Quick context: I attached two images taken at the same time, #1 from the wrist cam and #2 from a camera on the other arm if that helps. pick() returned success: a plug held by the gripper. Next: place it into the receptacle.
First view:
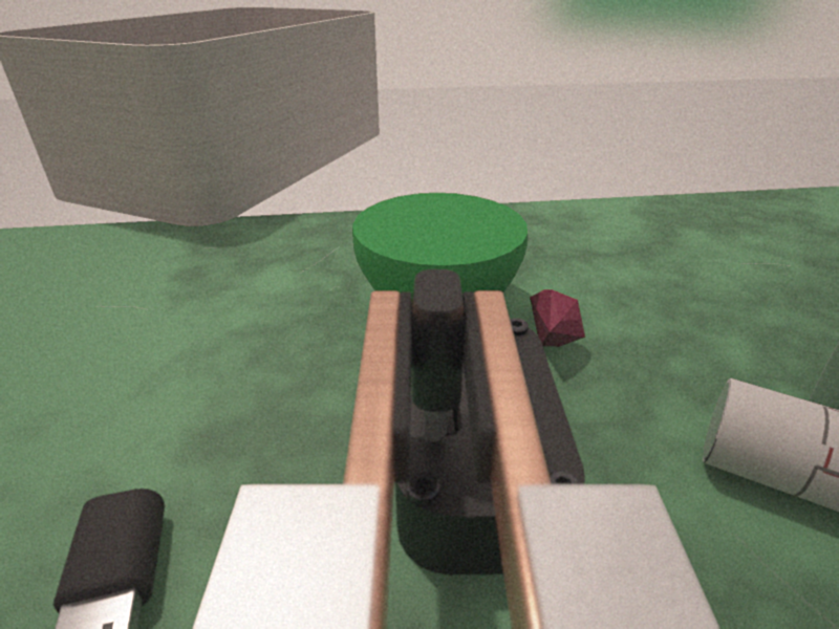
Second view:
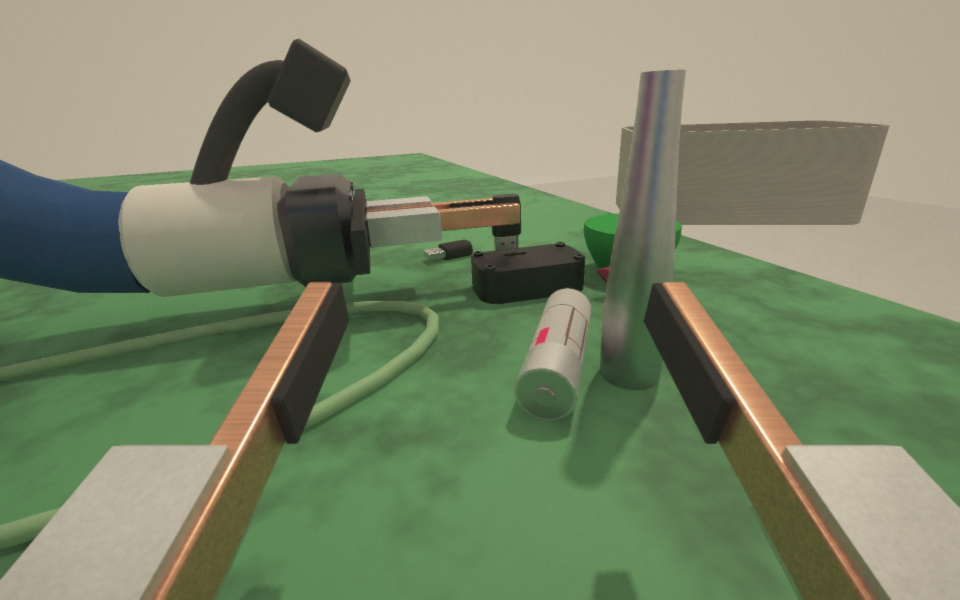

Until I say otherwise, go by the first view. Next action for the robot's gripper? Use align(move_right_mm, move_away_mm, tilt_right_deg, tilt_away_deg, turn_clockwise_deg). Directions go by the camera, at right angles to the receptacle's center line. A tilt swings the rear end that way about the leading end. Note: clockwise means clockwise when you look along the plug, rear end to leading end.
align(3.1, 4.4, 0, 0, -1)

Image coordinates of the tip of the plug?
(435,416)

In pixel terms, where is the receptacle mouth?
(449,411)

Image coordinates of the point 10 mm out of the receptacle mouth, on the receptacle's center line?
(451,376)

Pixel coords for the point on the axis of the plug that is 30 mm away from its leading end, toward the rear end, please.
(437,295)

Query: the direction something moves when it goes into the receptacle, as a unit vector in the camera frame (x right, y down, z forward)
[0.00, 0.83, 0.56]

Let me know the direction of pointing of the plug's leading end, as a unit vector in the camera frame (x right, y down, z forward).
[0.00, 0.83, 0.56]

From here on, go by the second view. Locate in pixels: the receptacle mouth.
(515,254)

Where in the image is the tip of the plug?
(506,249)

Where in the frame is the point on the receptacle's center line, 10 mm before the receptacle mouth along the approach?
(515,237)

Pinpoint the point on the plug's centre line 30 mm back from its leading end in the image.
(505,198)

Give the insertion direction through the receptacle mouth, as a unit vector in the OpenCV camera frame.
[0.04, 0.91, 0.40]

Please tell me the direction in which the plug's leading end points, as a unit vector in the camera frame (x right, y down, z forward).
[0.04, 0.91, 0.40]

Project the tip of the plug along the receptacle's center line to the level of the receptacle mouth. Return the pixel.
(506,253)

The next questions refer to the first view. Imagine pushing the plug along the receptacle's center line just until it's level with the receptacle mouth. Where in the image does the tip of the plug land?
(434,425)
